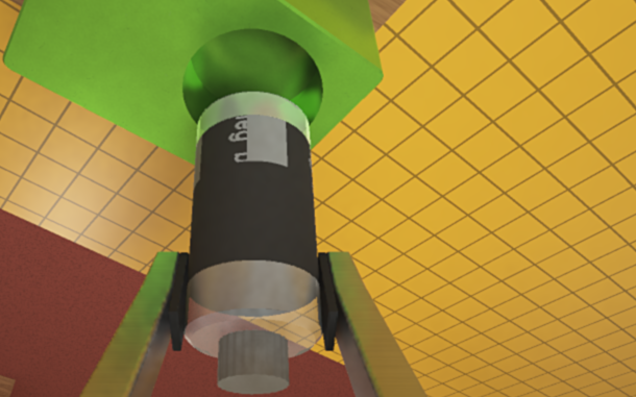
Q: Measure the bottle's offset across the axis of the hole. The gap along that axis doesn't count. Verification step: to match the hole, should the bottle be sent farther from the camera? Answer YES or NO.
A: NO

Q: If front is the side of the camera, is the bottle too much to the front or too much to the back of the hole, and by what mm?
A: Too much to the back, 8.9 mm.

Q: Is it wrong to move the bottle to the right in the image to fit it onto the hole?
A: Yes

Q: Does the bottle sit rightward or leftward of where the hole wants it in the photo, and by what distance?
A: Rightward, 0.9 mm

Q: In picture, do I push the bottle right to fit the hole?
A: No

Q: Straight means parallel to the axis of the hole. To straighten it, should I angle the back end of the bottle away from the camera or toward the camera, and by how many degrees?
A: Toward the camera, 10.1 degrees

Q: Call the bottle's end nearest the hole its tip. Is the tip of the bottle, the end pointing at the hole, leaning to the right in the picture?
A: No

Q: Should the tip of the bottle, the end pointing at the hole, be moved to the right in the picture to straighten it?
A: Yes
